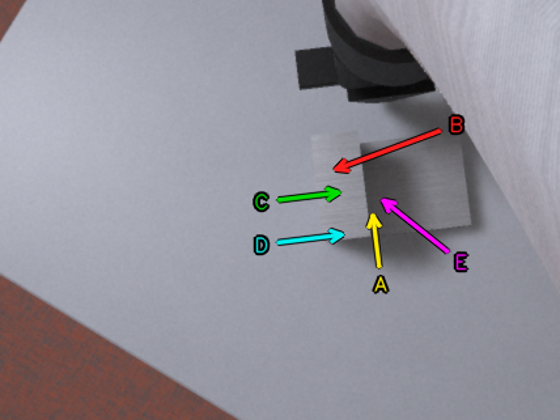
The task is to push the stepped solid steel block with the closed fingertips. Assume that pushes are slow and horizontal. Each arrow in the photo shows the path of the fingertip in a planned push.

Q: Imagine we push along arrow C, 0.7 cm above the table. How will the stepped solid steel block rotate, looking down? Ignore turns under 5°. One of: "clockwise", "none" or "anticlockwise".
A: none
